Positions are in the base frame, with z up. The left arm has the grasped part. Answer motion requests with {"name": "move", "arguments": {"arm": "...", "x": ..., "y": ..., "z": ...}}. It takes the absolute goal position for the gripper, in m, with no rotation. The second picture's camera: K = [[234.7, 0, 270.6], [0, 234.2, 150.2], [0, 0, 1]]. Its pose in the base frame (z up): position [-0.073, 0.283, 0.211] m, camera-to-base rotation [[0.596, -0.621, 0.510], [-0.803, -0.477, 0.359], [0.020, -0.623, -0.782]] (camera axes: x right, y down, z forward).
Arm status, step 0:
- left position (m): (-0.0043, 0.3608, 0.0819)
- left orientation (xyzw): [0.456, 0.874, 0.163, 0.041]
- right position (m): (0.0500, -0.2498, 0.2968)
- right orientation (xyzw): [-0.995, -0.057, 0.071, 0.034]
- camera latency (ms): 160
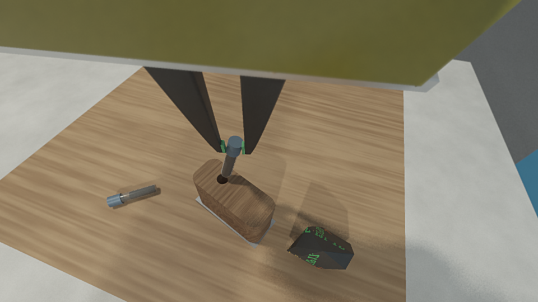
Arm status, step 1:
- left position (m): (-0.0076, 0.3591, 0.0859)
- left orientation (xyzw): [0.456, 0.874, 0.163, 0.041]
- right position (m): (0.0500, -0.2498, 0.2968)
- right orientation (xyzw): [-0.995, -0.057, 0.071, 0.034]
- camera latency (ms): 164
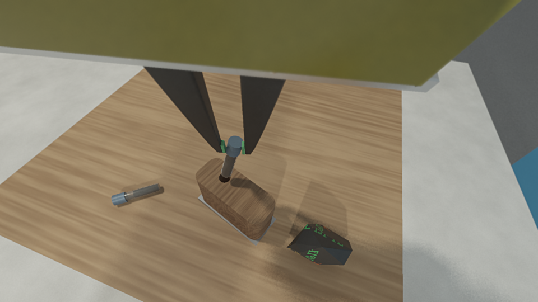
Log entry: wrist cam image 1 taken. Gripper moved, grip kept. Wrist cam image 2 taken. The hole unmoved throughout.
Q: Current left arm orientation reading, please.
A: [0.456, 0.874, 0.163, 0.041]
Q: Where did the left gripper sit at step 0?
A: (-0.0043, 0.3608, 0.0819)
